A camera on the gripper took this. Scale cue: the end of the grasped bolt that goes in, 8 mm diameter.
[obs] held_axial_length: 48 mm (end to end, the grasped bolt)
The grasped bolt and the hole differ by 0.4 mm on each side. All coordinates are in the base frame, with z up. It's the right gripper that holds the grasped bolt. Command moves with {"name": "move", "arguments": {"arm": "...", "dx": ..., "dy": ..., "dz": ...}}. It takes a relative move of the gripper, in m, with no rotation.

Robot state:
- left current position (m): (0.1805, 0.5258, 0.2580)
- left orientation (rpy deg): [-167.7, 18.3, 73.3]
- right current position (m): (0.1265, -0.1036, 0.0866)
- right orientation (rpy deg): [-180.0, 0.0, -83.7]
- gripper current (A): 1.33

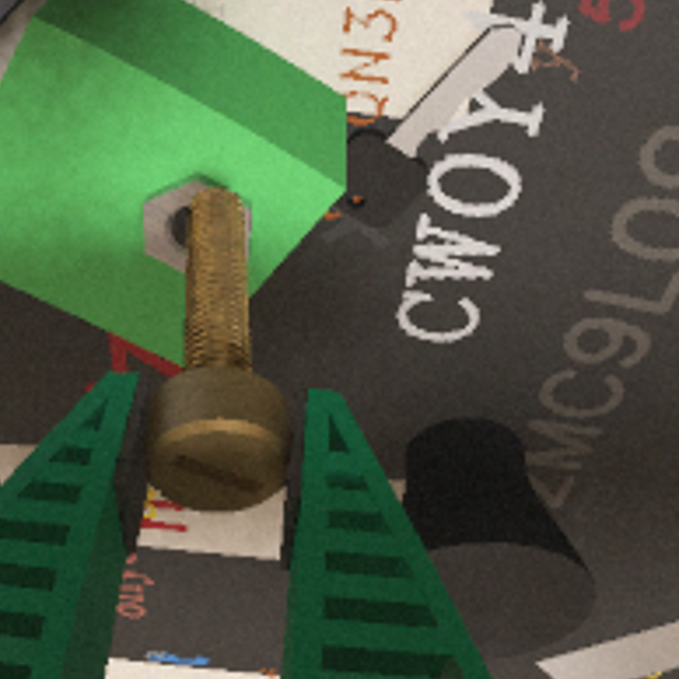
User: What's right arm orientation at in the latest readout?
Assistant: [-180.0, 0.0, -83.7]
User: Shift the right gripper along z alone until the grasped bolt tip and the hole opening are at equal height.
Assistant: {"name": "move", "arguments": {"arm": "right", "dx": 0.0000, "dy": 0.0000, "dz": -0.0090}}
